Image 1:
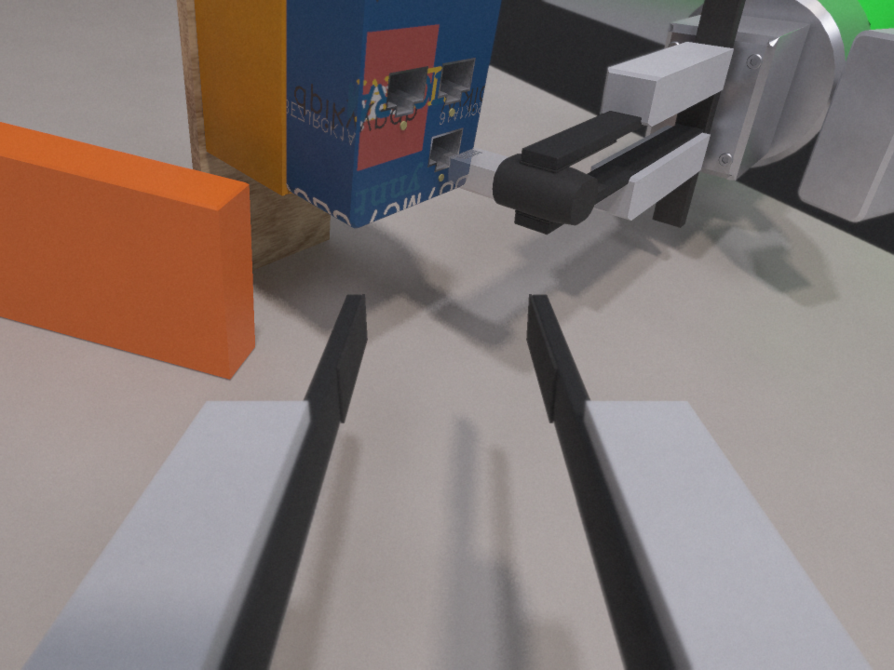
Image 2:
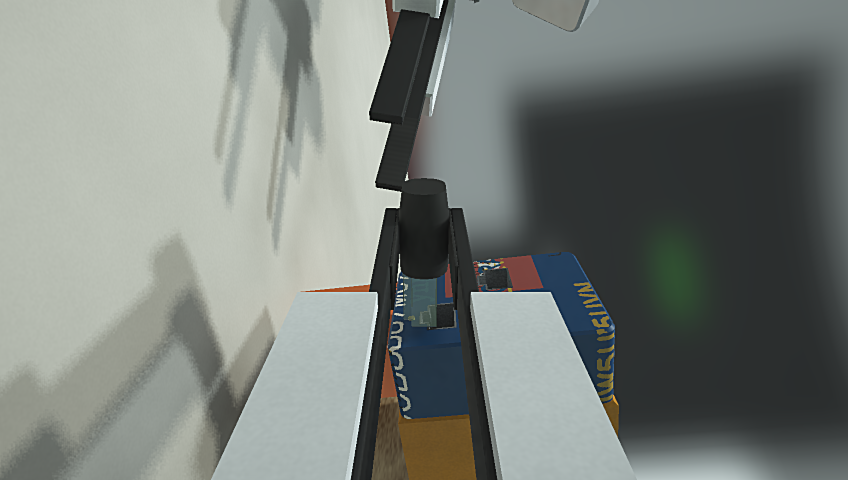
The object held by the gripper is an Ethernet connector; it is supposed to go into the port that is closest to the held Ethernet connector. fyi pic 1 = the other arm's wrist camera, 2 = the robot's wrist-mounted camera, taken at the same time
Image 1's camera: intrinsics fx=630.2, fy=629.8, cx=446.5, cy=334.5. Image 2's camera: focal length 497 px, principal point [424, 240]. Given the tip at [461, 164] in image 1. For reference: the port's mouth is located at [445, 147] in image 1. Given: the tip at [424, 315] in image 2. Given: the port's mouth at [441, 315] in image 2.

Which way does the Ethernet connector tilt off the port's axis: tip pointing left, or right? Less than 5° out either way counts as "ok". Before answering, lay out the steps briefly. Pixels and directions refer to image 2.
Tip at [424, 315]
30 mm back along its center line: [424, 213]
If it were straight, that would be at [408, 213]
The difference has a component of 15.6 px right
At about 4.0 px/mm, that's 15.6 / 4.0 = 3.9 mm
Its rear end leans asin(3.9 / 30) = 7° that way, so its tip points left
Answer: left

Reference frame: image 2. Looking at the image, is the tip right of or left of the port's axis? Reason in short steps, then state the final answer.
Tip at [424, 315], port at [441, 315]
Gap along the axis ≈ 3.2 mm
Pushed straight in, it lands at [425, 325]
Its miss has a component of 17.2 px left
Scale that way ≈ 3.57 px/mm
Offset = 17.2 / 3.57 = 4.8 mm
Answer: left

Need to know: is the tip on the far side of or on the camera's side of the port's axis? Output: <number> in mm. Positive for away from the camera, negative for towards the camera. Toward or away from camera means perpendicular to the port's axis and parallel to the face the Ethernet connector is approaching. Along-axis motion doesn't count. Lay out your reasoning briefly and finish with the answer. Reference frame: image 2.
Image 2: tip at [424, 315], port at [441, 315]
Image 1: tip at [461, 164], port at [445, 147]
Let g be the gap along the axis, d the offset away from image 2's camera, and s the offset to the right in image 2
s ≈ -4.8 mm
In image 2 it looks 0.8 mm out along the axis: 0.85 g + 0.53 d + 0.01 s = 0.8
In image 1 it looks 5.7 mm out along the axis: 0.84 g - 0.47 d - 0.27 s = 5.7
Solving: g = 3.2 mm, d = -3.6 mm
Answer: -3.6
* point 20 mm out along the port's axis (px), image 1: [507, 175]
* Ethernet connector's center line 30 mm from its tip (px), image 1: [559, 194]
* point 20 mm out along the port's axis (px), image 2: [432, 252]
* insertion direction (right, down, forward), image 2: [0.13, 0.91, 0.40]
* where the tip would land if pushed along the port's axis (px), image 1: [452, 160]

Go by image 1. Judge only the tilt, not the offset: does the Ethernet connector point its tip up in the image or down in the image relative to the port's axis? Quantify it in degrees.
down, 7°

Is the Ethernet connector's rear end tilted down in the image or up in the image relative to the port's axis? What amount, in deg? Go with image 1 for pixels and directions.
up, 7°
